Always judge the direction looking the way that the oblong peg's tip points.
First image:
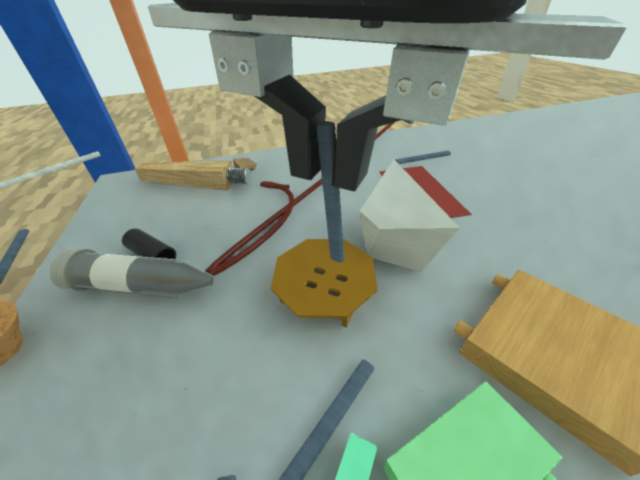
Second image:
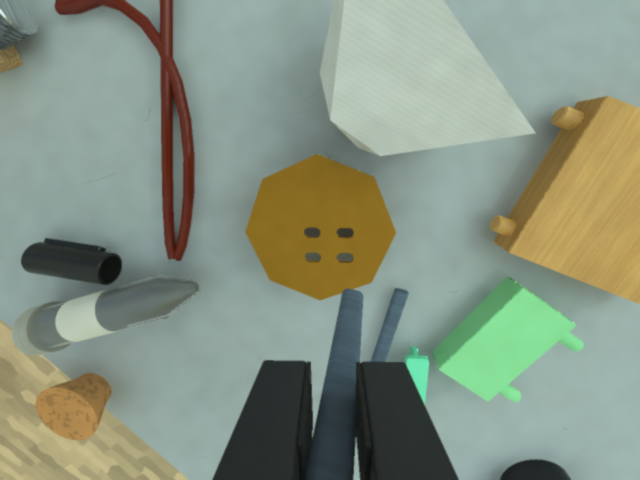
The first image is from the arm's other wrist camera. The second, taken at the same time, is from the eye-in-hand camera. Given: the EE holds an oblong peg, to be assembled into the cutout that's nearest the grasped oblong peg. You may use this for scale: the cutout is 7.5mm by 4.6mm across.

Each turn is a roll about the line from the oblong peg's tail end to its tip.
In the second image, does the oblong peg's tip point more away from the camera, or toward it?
Away

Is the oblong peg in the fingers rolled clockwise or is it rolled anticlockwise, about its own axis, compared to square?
Clockwise
